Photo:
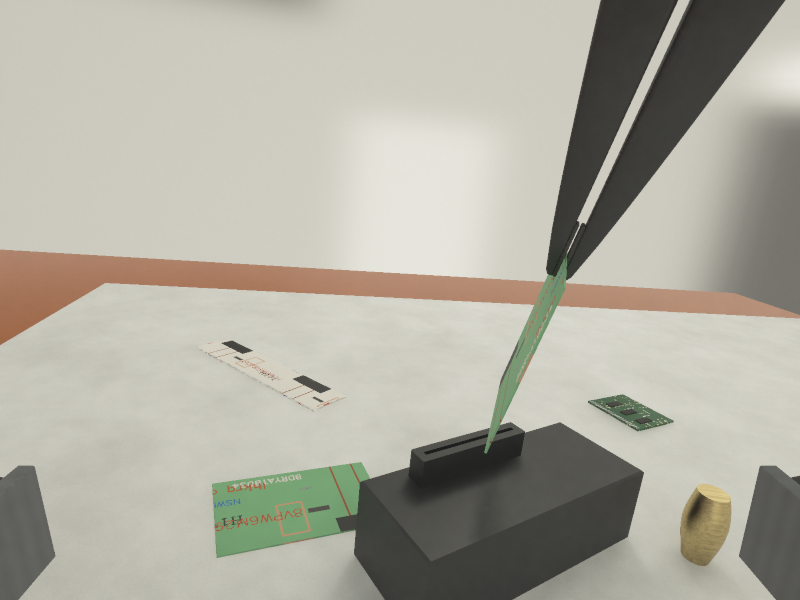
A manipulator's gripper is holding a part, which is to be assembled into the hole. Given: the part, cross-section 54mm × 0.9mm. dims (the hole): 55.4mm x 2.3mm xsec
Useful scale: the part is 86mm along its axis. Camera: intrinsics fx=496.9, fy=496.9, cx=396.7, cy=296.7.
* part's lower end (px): (494, 413)
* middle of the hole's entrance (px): (471, 440)
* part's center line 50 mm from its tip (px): (532, 330)
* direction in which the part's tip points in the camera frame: [-0.22, 0.82, 0.52]
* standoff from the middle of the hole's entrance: 14.6 mm
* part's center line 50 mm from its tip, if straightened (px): (509, 313)
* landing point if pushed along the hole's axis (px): (489, 440)
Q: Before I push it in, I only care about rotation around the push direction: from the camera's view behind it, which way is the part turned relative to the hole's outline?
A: Counterclockwise
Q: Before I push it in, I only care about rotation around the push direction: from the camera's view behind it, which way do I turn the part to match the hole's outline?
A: Clockwise
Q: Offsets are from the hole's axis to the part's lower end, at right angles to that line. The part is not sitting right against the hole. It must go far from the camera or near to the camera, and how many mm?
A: Near to the camera, by 3.5 mm.
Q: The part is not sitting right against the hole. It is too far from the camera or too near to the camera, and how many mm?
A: Too far from the camera, by 3.5 mm.
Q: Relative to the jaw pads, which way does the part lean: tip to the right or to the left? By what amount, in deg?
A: 0°
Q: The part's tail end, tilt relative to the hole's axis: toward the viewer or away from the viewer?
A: toward
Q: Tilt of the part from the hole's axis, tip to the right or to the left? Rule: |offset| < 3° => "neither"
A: left
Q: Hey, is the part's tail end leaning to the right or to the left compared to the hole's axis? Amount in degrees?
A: right, 12°
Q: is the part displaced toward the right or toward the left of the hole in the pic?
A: toward the right
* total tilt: 19°
